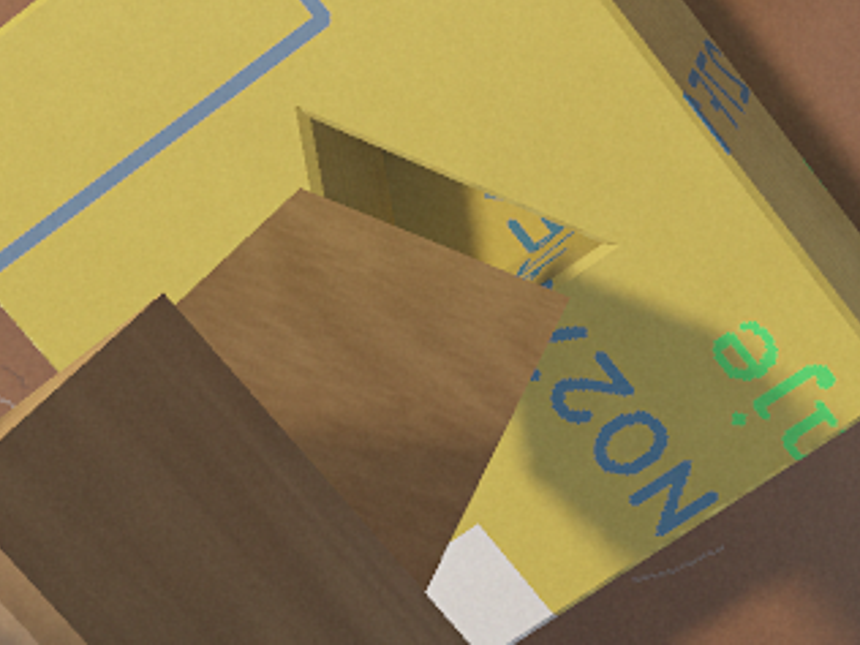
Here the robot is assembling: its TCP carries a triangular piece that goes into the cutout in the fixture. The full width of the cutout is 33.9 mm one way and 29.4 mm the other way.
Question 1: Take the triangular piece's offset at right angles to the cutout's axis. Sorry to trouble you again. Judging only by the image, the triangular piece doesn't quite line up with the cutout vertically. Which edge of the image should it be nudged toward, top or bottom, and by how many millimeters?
Bottom, 2.7 mm

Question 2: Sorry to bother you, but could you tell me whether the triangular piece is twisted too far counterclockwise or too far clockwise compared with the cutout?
Counterclockwise

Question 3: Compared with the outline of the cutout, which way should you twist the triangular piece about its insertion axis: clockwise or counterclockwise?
Twist it clockwise.

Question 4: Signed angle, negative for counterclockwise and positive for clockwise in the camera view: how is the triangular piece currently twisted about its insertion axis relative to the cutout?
-2°

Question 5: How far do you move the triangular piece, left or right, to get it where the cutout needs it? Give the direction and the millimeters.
4.2 mm left

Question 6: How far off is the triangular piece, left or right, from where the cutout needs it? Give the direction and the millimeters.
4.2 mm right
